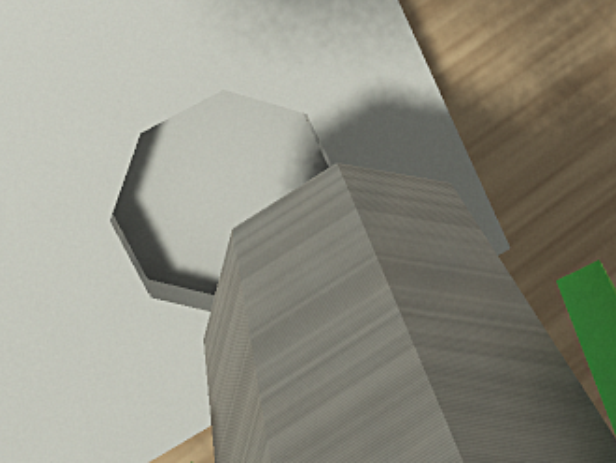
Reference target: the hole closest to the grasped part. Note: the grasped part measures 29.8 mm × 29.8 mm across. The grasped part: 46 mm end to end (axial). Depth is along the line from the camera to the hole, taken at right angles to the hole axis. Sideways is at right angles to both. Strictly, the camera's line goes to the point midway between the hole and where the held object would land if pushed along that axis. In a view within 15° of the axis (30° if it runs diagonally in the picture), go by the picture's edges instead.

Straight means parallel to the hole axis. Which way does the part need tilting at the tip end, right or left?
Left

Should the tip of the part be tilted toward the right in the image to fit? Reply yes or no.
no

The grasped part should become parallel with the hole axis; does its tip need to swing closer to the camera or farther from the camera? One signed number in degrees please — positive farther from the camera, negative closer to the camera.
3.7

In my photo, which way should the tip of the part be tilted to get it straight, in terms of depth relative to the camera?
Away from the camera
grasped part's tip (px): (357, 305)
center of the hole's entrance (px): (229, 204)
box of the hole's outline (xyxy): [114, 93, 338, 314]
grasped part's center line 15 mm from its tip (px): (391, 400)
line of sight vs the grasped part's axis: 34.2°
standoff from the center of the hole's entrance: 37 mm
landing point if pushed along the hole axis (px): (283, 181)
